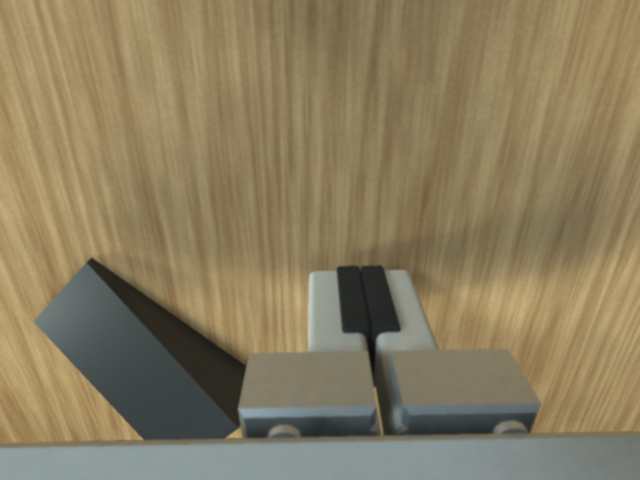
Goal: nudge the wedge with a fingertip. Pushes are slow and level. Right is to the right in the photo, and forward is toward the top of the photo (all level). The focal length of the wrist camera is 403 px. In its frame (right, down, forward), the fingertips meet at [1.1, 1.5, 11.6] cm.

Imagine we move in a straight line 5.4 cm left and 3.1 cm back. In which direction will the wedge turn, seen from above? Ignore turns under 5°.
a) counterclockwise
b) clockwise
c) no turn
b
